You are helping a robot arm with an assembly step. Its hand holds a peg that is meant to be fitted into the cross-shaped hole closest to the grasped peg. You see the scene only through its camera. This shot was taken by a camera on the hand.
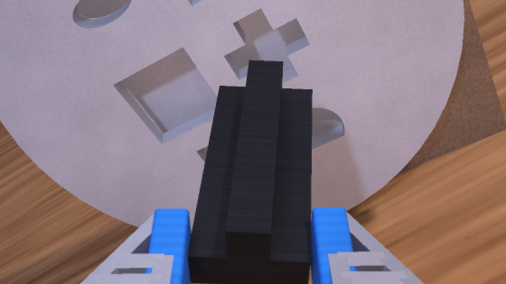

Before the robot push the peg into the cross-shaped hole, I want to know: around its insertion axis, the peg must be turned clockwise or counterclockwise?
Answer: Counterclockwise

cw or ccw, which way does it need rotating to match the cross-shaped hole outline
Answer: ccw

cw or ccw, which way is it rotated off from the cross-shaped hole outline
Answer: cw

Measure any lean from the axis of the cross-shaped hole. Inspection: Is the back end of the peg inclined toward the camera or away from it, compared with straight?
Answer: The back end is inclined 3° away from the camera.

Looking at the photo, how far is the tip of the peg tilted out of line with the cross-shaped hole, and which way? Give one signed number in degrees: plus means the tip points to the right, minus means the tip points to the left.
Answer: 5°

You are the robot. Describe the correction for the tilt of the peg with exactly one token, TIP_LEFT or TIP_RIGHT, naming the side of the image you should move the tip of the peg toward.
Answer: TIP_LEFT

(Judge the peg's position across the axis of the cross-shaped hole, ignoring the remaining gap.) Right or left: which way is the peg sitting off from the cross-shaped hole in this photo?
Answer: left

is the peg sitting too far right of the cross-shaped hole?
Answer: no

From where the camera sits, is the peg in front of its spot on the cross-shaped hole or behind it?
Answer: in front
